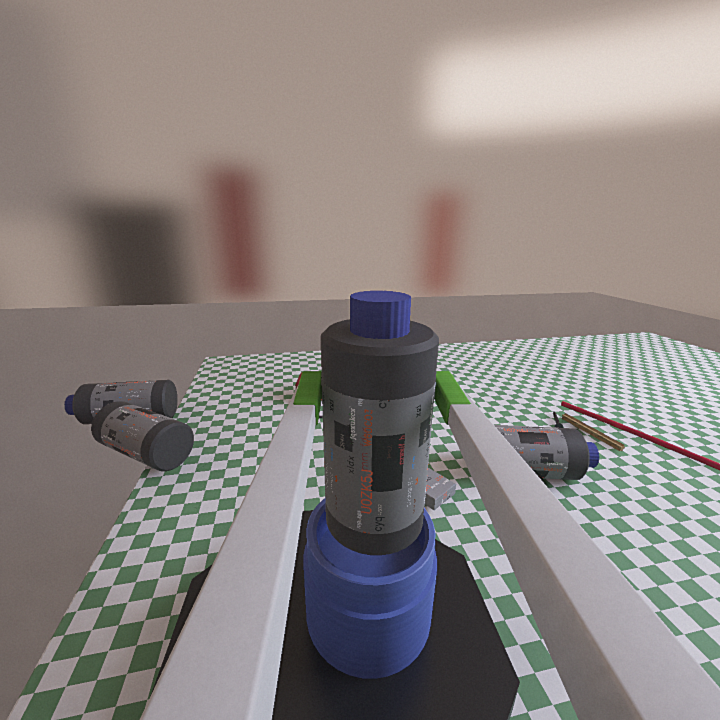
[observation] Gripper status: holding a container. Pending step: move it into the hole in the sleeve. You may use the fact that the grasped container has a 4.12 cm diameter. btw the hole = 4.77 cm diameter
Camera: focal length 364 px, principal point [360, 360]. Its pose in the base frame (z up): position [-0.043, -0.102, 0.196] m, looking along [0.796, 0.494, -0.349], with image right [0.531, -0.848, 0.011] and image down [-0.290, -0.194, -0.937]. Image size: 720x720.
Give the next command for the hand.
It's lined up and straight, so guide it straight in.
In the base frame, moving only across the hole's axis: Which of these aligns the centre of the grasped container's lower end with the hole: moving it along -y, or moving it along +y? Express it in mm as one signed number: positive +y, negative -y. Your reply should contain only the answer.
2.1
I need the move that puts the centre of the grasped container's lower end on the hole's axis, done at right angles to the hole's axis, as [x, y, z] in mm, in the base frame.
[1.0, 2.1, 0.0]
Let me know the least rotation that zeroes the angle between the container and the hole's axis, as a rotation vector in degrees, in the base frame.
[0, 0, 0]
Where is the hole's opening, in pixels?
[370, 525]
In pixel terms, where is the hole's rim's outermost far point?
[371, 488]
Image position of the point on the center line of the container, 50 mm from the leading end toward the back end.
[377, 415]
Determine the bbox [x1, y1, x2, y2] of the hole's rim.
[316, 489, 425, 573]
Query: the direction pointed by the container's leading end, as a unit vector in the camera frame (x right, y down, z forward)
[-0.01, 0.94, 0.35]
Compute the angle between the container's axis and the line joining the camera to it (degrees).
46°
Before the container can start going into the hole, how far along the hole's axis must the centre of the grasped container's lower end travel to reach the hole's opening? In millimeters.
6.2 mm
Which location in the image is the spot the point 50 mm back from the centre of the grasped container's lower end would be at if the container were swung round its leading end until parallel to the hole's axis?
[377, 415]
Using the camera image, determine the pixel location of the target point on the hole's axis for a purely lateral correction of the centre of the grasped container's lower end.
[371, 514]
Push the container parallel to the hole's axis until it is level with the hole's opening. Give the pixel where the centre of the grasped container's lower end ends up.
[373, 529]
